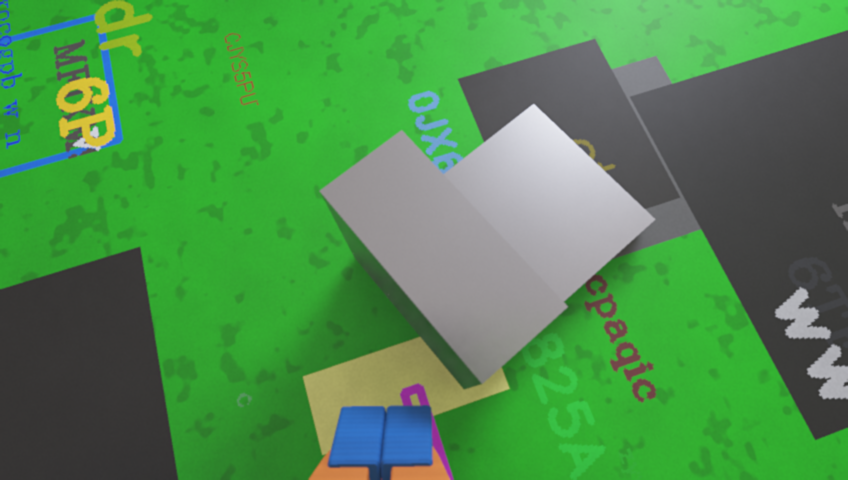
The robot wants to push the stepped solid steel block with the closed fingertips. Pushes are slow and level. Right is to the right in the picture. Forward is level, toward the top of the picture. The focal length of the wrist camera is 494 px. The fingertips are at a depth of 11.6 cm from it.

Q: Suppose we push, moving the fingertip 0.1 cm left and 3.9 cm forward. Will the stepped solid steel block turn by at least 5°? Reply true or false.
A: true
